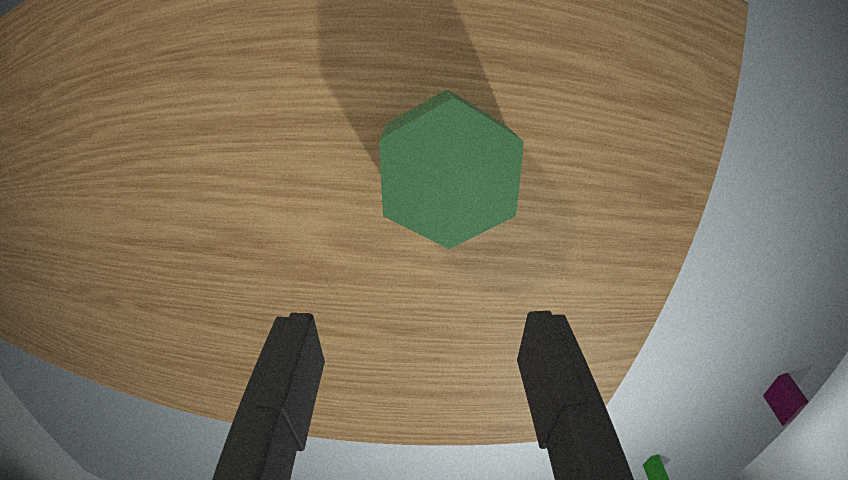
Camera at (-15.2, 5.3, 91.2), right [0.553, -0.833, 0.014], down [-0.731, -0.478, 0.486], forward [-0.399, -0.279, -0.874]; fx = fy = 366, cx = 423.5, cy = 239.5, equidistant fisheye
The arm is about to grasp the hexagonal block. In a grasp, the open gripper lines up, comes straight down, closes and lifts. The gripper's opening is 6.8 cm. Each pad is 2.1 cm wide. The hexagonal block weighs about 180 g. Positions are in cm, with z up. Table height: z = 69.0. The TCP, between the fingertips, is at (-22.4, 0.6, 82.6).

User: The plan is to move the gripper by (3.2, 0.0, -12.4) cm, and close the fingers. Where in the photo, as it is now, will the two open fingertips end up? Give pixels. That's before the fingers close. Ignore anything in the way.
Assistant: (391, 154) and (505, 155)

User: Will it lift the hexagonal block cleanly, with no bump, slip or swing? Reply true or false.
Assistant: false
